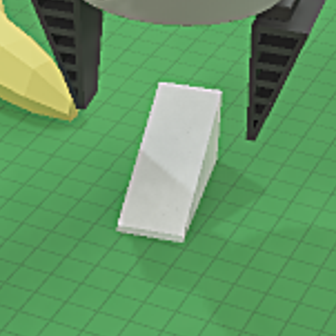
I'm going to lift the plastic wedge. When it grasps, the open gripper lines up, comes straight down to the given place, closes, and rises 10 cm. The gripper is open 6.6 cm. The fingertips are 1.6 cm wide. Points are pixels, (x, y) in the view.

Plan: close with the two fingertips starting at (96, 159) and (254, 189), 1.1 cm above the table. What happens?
It's held firmly, and lifts cleanly.
